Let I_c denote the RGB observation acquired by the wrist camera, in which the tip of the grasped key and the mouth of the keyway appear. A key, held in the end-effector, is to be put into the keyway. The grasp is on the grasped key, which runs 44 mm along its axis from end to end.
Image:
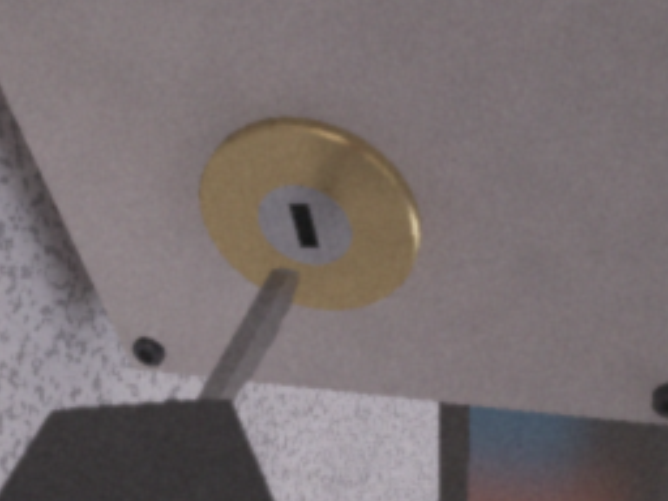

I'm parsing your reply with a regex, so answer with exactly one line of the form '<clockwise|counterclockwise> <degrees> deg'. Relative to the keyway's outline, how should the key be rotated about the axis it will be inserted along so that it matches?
counterclockwise 12 deg

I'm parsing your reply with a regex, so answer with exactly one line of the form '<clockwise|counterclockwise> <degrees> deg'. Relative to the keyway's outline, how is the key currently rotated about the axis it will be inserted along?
clockwise 12 deg

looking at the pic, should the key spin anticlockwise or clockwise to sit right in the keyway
anticlockwise

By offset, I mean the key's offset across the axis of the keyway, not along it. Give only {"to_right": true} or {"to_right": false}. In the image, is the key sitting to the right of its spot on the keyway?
{"to_right": true}

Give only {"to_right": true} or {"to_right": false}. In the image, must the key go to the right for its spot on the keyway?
{"to_right": false}

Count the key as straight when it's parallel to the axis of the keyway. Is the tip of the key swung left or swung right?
It's swung right.

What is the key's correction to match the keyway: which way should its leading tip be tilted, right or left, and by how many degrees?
Left, 2 degrees

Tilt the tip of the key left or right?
Left

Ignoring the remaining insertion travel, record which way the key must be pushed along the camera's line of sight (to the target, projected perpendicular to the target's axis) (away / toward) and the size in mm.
Toward, 2.0 mm

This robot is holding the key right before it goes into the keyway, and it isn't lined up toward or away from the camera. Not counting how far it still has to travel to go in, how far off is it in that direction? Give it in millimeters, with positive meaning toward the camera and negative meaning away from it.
-2.0 mm

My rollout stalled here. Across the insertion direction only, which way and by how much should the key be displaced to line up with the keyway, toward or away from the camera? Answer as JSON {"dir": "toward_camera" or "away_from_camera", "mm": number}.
{"dir": "toward_camera", "mm": 2.0}
